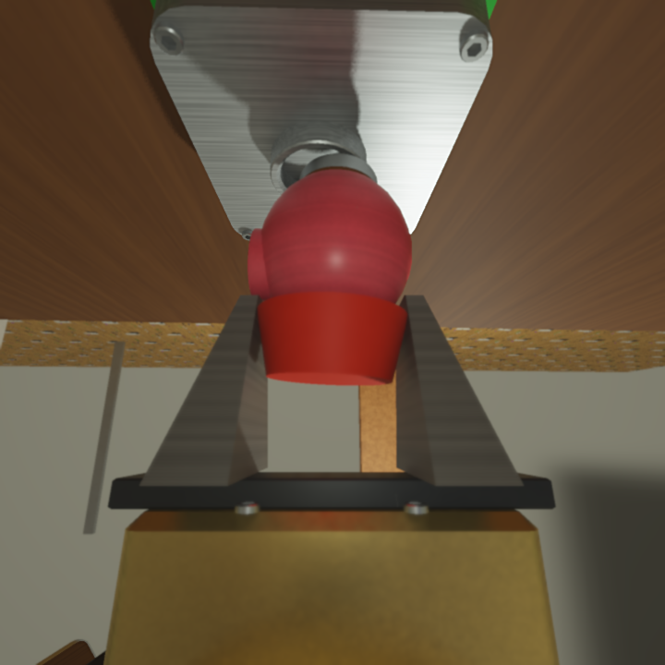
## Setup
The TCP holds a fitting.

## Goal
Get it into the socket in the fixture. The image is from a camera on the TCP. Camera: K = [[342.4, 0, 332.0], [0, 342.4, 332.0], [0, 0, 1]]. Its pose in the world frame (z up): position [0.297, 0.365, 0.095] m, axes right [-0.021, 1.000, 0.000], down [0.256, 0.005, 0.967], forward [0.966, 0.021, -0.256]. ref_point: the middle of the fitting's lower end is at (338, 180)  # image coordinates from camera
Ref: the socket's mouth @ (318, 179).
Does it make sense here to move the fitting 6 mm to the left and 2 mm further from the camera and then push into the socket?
No. Tilt the fitting's rear end 3 deg to the right, pivoting on its tip. Then make that move, and push it straight in.
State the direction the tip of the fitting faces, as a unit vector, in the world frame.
[-0.03, 0.04, -1.00]
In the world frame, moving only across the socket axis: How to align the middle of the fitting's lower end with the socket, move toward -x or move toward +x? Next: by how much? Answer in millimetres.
+x, 2 mm
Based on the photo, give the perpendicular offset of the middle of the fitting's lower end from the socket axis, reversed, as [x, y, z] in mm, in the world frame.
[1.5, -5.8, 0.0]
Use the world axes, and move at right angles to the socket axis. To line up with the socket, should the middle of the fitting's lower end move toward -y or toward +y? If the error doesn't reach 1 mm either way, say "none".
-y
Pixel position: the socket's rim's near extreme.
(317, 150)
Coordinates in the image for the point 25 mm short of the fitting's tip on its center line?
(334, 260)
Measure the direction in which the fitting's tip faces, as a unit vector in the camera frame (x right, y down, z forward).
[0.04, -0.97, 0.23]
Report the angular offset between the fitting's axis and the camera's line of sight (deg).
53 deg
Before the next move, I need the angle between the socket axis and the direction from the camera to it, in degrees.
51 deg
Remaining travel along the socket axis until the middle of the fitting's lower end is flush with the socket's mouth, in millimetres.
1 mm
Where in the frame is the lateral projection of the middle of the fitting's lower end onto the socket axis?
(318, 183)
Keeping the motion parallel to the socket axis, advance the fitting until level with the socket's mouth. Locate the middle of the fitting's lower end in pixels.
(338, 176)
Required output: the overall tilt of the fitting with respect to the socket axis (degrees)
3 deg
